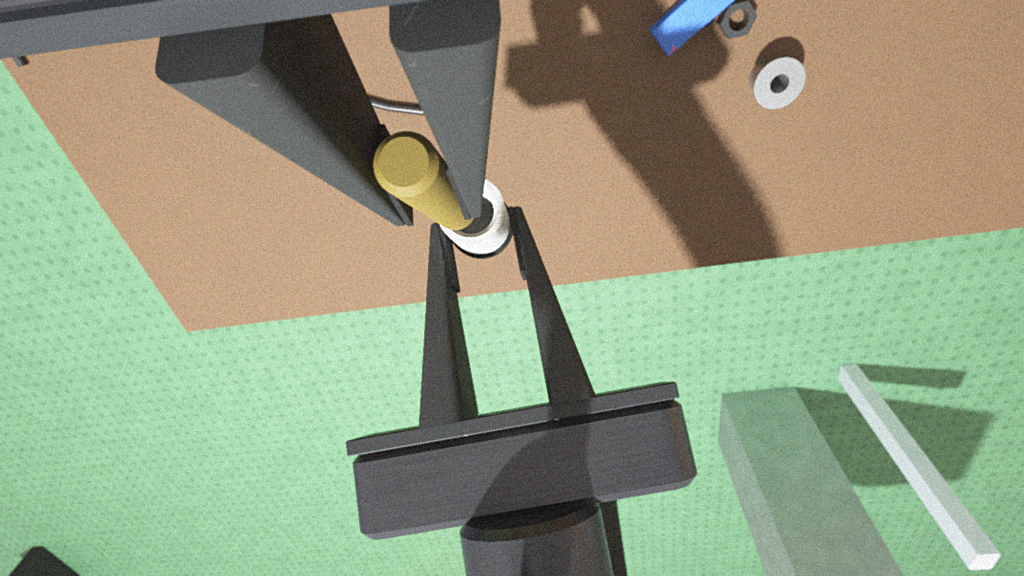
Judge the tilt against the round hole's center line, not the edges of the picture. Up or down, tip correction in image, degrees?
Down 3.5°
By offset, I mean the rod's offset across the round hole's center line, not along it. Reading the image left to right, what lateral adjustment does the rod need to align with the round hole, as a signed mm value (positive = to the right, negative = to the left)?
+5.5 mm
